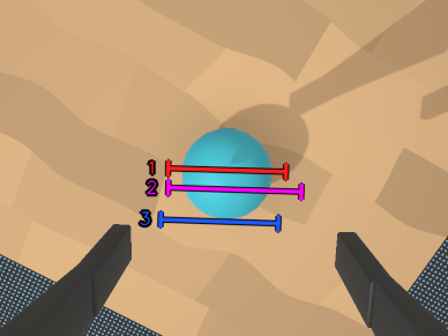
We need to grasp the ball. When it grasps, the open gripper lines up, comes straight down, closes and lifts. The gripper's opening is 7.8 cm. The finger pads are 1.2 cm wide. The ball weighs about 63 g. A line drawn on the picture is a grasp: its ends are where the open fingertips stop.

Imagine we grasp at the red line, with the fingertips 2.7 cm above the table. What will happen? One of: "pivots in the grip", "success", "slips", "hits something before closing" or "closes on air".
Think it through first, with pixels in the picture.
Open fingertips: [168, 168] and [285, 171]
Way in: clear.
The fingers overlap it by 3.2 cm from their tips.
Width at the pads: 5.8 cm
Once gripped, the pads press on it head-on.
Weight: about 63 g
Center of mass: [227, 172], 0.1 cm horizontally from the middle of where it's gripped
The pads can hold that.
Answer: success
